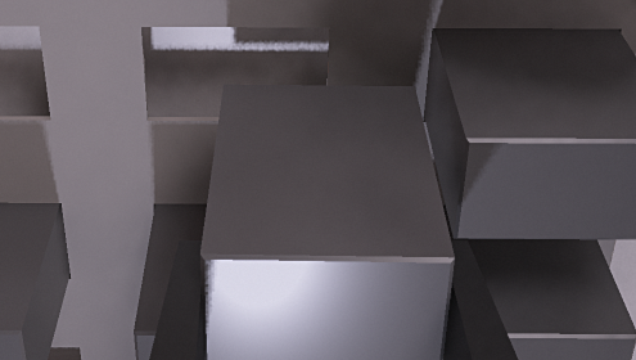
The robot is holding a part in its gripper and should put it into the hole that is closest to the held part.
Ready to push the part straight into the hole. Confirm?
No. Swing the part's tail end 2.6° away from the viewer, pivoting on its tip. Shift the part 18.1 mm to the left and 6.5 mm toward the viewer. Then push it straight in.
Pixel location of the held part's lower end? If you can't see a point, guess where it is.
(317, 131)
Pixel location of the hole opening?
(236, 75)
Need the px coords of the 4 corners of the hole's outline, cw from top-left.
(141, 26), (329, 27), (326, 121), (147, 120)
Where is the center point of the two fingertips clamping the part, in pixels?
(321, 267)
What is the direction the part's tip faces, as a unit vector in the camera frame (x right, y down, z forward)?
[0.02, -0.56, 0.83]
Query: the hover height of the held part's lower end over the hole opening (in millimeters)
14.7
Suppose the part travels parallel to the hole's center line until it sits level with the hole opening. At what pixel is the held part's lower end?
(315, 101)
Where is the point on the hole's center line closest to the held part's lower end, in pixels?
(234, 104)
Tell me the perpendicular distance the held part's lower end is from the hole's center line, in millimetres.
19.2
